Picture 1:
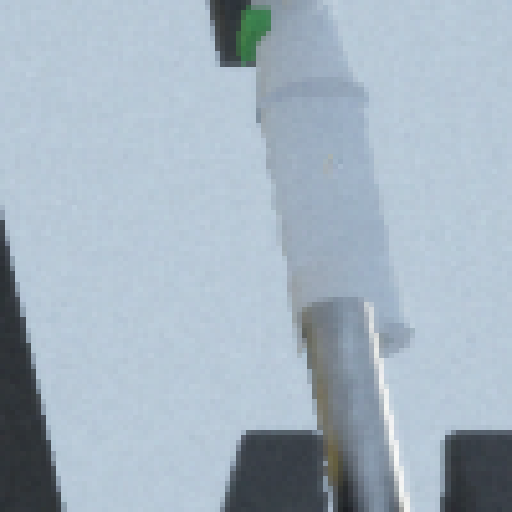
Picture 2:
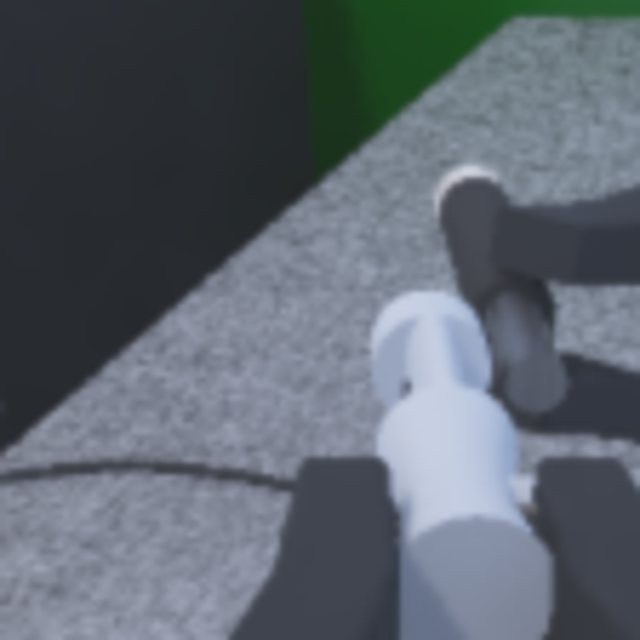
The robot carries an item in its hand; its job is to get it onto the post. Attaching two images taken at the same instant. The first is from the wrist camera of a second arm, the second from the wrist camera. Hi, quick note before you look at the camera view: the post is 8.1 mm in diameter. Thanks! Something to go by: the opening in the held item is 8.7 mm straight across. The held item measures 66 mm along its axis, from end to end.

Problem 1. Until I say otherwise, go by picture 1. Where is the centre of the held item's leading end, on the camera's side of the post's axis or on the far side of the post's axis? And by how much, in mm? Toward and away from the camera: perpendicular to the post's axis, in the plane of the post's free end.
15.6 mm to the far side
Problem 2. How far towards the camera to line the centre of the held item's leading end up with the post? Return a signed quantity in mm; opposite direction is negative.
15.6
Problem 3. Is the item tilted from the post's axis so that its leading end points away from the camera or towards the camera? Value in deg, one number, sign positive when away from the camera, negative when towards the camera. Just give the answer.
0
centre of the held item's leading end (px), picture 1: (356,346)
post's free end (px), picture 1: (334,311)
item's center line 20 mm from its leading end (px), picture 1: (329,204)
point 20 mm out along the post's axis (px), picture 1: (307,159)
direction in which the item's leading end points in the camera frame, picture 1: [0.14, 0.90, -0.40]
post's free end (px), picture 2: (536,384)
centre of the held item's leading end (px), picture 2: (426,344)
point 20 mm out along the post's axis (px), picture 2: (558,444)
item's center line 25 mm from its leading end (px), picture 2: (440,417)
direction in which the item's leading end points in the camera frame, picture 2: [-0.02, -0.33, 0.94]
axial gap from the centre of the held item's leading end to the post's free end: 1.5 mm
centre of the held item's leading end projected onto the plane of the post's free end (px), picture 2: (426,340)
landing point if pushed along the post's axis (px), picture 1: (358,357)
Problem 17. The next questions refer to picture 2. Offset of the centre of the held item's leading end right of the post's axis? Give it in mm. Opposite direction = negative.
-12.2
